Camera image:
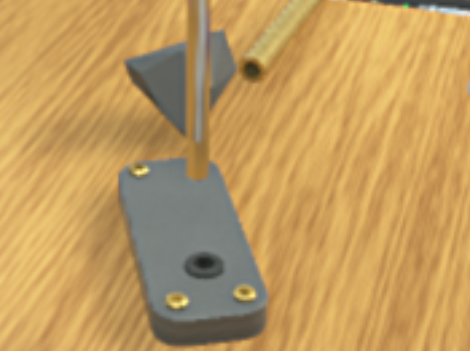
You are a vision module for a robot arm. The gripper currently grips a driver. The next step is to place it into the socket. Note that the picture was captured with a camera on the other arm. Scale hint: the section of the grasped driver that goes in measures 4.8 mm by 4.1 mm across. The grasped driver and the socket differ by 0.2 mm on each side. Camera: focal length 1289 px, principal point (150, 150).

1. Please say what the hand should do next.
Shift the driver 1.7 mm right and 1.4 mm farther from the camera. Then slide it straight in.
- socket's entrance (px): (204, 262)
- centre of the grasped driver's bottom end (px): (197, 176)
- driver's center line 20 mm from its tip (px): (198, 94)
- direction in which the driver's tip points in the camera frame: [0.01, 0.85, 0.52]
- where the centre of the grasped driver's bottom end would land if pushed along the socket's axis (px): (197, 266)
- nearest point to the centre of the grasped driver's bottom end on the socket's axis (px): (205, 172)
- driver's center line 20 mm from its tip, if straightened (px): (198, 94)
